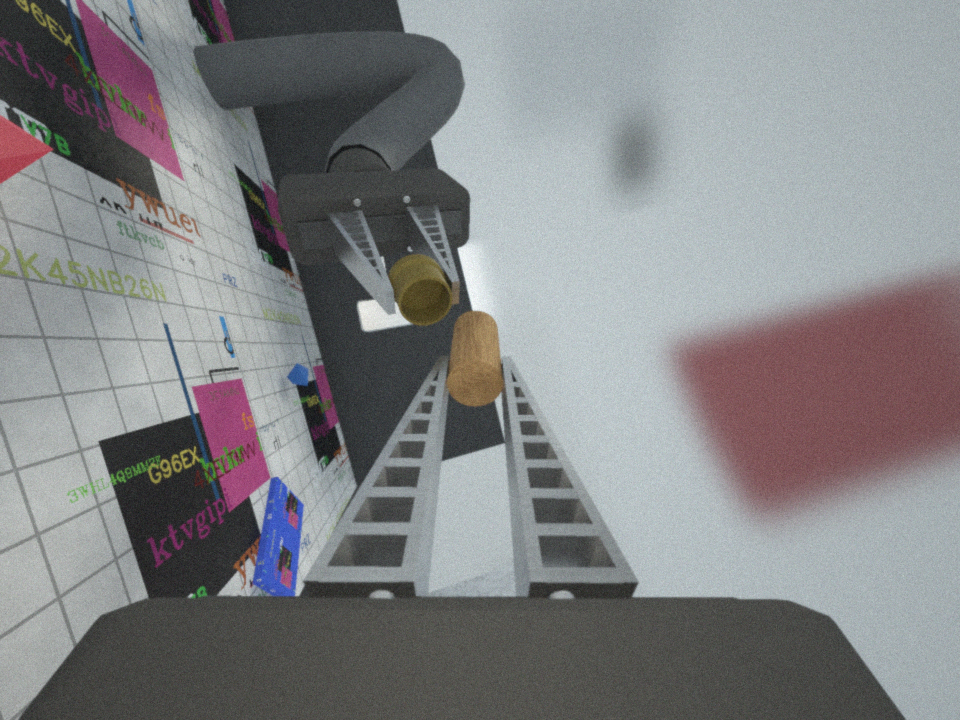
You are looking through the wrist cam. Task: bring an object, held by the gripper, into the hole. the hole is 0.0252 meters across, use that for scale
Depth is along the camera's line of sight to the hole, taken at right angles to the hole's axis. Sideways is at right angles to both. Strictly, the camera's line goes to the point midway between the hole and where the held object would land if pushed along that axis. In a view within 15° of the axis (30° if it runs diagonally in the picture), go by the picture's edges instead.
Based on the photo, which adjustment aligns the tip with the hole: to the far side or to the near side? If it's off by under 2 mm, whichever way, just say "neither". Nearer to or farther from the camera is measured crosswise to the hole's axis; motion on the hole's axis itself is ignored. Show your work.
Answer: Tip at (475, 330), hole at (426, 302)
Gap along the axis ≈ 5.7 mm
Pushed straight in, it lands at (472, 324)
Its miss has a component of 42.1 px to the far side
Scale that way ≈ 1.54 px/mm
Offset = 42.1 / 1.54 = 27.3 mm
Final answer: near side

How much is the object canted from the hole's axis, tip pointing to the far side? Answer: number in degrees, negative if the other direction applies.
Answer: +15

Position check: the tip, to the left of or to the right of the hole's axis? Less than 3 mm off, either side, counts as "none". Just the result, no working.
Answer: right
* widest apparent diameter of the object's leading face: 44 px
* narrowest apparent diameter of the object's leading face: 39 px
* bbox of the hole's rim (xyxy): [401, 279, 449, 323]
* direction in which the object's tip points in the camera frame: [-0.01, -0.53, 0.85]
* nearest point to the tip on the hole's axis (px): (428, 307)
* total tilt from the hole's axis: 21°
